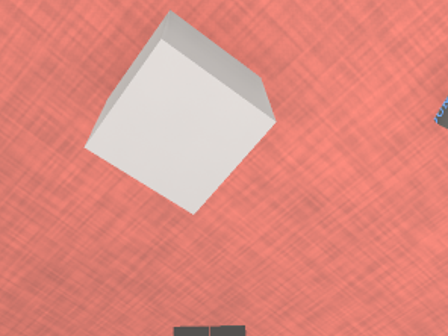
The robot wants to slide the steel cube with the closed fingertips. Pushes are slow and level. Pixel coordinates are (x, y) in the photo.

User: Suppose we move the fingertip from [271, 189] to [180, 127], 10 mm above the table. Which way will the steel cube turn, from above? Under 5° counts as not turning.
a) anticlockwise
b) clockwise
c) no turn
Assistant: b
